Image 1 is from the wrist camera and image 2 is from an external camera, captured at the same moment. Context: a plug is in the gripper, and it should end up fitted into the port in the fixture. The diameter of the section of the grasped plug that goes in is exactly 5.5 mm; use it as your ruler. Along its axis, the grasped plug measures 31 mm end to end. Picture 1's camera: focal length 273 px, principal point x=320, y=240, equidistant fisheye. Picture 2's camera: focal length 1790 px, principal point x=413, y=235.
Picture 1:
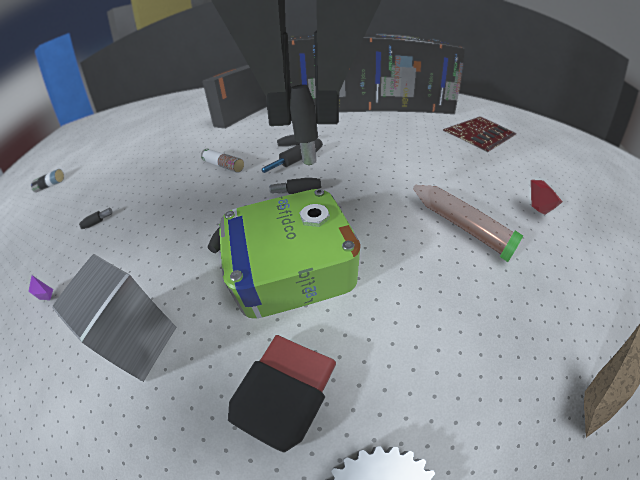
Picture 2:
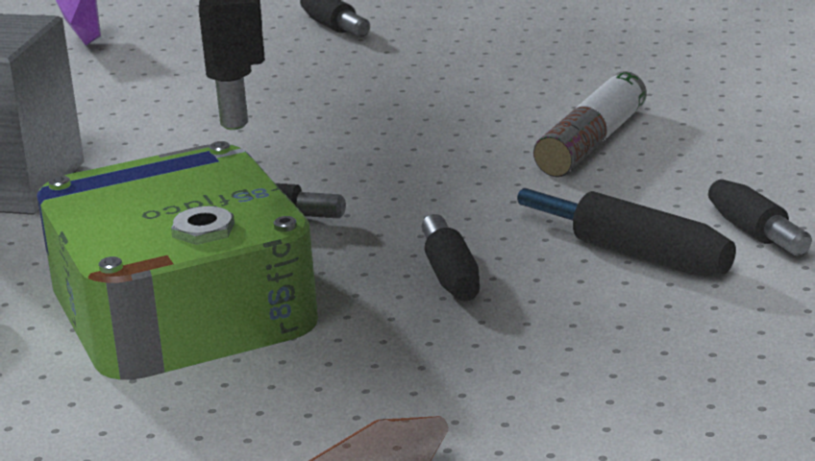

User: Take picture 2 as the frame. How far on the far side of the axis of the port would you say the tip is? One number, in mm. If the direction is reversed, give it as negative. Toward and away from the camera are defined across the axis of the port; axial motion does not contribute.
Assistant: 0.3
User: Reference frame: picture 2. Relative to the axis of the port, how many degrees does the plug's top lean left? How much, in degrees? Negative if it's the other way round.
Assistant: 0
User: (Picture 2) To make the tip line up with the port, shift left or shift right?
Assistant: left
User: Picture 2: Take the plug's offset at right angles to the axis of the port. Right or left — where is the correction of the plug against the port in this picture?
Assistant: Left
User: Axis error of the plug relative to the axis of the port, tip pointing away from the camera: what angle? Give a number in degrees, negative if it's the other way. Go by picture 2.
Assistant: -2
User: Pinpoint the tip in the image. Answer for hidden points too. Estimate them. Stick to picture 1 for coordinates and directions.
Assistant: x=309, y=162
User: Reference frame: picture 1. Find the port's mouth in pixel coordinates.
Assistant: x=314, y=212
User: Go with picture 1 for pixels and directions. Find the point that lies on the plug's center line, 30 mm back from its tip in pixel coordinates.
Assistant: x=299, y=89
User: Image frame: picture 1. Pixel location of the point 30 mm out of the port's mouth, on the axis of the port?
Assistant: x=308, y=147
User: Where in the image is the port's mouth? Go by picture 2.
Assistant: x=202, y=219
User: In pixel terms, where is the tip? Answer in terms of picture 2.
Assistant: x=234, y=126
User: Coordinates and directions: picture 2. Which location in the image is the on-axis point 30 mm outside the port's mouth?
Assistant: x=185, y=78
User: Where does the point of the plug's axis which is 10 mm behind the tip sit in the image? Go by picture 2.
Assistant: x=229, y=77
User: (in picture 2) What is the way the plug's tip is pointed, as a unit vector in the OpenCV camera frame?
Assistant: [0.06, 0.91, 0.41]
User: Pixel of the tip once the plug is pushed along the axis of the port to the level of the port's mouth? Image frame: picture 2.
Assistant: x=244, y=214
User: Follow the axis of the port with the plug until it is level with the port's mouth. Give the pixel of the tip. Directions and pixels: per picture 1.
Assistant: x=313, y=200
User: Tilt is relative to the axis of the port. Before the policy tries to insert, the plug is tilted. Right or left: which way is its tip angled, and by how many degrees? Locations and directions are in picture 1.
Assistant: Right, 2 degrees
